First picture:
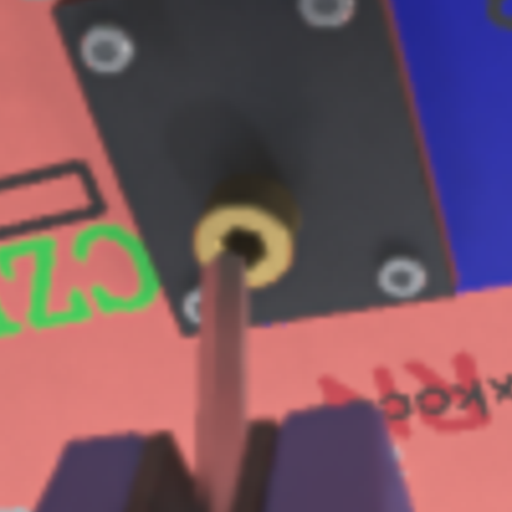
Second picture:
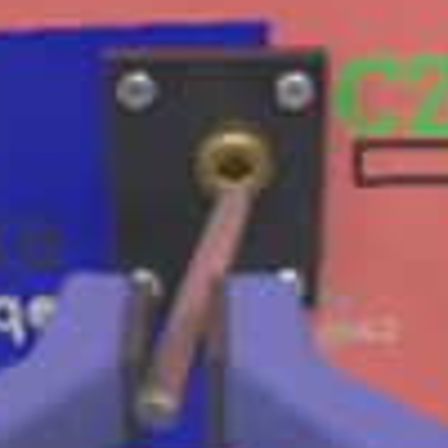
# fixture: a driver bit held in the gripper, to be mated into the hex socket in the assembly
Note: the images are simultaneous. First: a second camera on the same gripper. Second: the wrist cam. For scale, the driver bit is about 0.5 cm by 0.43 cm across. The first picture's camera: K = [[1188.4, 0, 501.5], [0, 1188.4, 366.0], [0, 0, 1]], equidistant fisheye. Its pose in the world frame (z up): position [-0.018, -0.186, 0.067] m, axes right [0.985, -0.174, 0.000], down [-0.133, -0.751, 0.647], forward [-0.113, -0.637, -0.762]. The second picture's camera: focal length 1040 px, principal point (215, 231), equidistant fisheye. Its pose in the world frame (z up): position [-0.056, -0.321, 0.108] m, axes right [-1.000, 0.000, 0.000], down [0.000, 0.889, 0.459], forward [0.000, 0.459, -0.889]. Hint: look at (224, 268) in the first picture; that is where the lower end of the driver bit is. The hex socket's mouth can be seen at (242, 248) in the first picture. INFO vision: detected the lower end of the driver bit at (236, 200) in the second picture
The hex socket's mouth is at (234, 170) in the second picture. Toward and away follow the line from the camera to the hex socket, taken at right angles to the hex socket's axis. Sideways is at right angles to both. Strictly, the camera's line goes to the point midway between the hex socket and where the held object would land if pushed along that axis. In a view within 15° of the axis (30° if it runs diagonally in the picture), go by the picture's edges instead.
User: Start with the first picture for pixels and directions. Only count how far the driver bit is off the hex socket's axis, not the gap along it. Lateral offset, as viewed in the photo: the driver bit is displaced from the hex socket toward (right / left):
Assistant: Left

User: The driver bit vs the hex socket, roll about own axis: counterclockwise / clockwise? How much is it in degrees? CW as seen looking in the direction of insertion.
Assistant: Hard to tell from this view: probably between 25 degrees clockwise and 9 degrees counterclockwise. I'd look again from closer, or from another side.

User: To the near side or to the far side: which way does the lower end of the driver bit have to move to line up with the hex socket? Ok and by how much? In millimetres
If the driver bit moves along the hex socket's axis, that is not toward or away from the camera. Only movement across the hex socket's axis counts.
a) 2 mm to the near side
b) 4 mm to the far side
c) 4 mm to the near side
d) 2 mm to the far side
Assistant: d

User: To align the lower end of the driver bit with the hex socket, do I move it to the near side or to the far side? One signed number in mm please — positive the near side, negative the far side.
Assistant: -2

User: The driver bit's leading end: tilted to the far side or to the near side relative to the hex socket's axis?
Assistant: Far side

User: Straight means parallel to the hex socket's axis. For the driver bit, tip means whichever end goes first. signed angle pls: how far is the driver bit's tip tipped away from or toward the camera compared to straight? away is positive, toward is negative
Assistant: +6°

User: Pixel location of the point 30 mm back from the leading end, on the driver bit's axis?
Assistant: (222, 456)

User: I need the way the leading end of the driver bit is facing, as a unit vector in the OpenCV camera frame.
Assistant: [-0.18, -0.61, 0.77]

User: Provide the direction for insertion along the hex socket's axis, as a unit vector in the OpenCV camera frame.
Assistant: [0.00, -0.65, 0.76]

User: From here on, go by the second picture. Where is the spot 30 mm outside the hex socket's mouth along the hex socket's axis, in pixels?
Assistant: (238, 263)

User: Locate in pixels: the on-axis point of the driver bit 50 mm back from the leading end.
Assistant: (162, 393)

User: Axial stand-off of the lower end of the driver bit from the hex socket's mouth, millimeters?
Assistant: 7 mm

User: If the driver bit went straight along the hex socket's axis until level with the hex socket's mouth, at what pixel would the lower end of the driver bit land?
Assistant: (235, 182)

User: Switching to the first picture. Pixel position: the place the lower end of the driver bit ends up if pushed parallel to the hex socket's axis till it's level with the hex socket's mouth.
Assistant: (235, 233)
